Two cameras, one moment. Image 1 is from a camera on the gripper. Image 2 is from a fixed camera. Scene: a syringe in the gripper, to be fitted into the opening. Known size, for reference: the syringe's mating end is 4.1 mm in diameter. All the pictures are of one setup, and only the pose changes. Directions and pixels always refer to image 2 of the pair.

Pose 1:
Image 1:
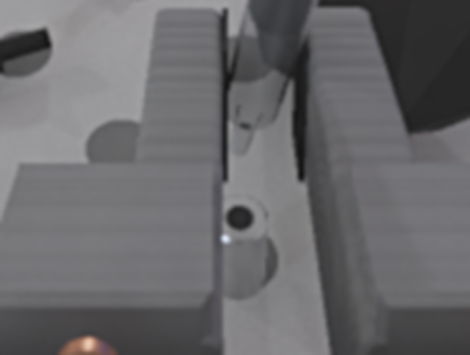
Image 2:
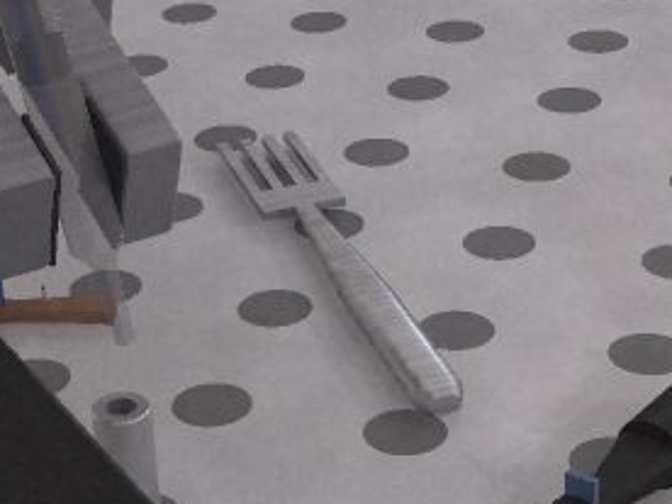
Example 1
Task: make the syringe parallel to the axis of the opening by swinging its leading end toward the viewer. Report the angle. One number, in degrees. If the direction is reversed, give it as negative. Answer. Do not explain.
-10
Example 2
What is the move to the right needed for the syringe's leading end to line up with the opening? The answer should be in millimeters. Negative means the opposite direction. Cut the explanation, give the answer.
-2
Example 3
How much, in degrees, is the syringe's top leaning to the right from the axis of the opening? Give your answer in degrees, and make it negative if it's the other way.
-10
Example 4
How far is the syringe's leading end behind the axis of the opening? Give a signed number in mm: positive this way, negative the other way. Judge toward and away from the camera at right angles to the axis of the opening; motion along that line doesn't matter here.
-4
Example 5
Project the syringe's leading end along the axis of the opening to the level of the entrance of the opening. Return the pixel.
(133, 418)

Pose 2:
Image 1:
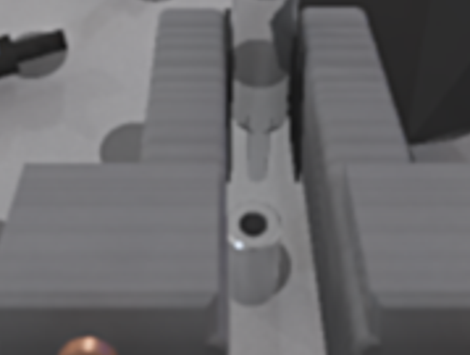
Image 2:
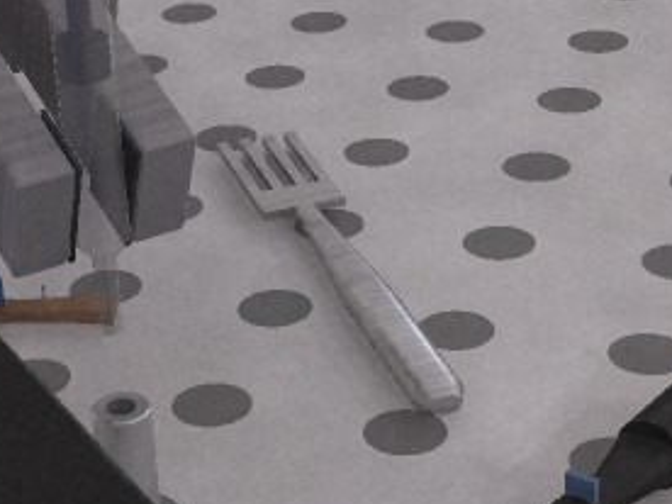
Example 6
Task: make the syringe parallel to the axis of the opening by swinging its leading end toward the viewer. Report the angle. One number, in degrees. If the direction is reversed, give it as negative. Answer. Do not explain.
0
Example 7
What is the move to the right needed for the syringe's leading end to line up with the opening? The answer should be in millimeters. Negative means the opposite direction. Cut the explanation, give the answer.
0
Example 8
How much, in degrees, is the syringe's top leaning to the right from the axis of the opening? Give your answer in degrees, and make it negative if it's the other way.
0
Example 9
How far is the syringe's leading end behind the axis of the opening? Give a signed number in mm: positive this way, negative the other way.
0
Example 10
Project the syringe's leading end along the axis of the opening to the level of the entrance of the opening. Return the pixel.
(120, 407)
